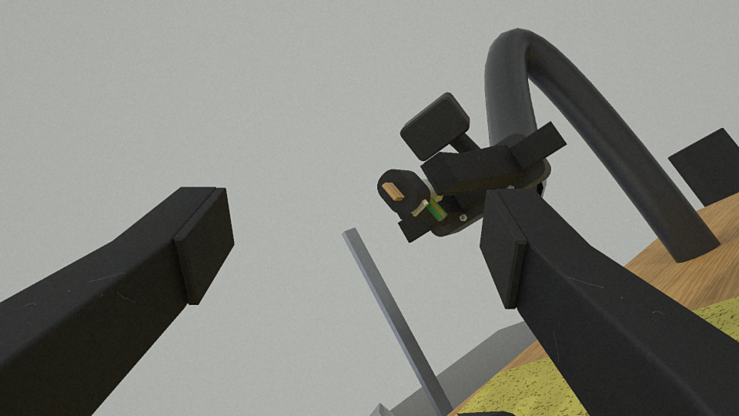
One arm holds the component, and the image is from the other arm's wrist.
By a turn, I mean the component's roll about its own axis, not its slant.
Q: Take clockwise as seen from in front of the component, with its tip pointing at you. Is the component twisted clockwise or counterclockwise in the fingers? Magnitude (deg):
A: counterclockwise, 11 degrees
